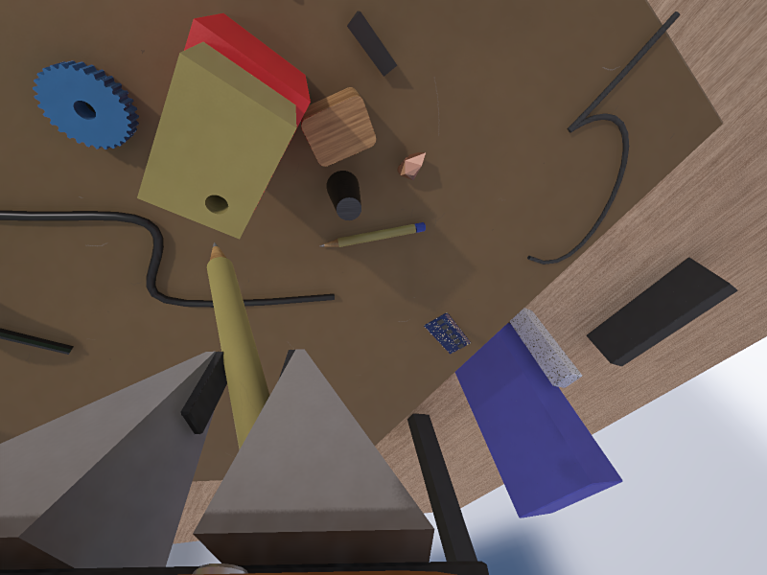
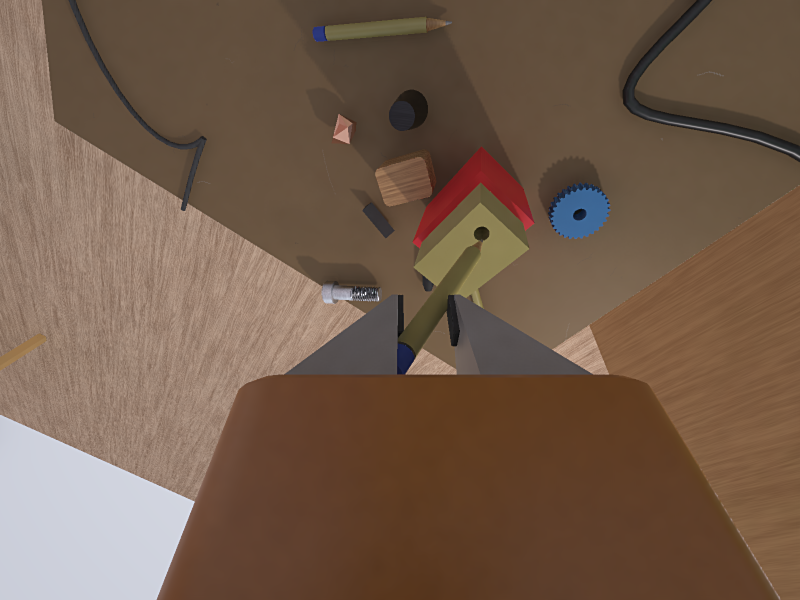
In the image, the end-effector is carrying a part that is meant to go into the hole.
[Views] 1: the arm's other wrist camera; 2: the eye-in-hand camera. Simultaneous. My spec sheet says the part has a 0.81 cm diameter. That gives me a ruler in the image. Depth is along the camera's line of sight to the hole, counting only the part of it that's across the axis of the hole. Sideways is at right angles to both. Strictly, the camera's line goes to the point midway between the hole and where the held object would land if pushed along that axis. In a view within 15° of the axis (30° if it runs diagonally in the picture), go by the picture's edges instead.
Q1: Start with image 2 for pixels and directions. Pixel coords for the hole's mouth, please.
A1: (481, 233)
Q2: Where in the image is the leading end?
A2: (482, 239)
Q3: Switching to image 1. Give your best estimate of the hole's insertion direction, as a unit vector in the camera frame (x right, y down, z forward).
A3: [-0.21, -0.66, 0.72]
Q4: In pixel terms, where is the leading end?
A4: (214, 243)
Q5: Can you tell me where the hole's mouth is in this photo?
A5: (216, 204)
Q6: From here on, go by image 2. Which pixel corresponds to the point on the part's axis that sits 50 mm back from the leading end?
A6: (446, 291)
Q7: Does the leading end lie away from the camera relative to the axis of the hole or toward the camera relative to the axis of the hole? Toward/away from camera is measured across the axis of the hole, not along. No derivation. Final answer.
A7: Toward
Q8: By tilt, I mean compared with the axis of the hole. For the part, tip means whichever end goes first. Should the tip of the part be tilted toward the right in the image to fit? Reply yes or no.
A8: no
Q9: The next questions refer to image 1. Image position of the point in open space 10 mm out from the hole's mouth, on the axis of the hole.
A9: (212, 216)
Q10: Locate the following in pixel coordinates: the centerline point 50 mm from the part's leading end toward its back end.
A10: (235, 333)
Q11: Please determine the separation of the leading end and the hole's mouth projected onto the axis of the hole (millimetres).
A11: 20.2 mm
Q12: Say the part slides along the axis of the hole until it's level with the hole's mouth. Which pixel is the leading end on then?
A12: (223, 217)
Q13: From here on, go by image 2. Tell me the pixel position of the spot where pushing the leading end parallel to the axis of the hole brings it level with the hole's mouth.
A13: (482, 223)
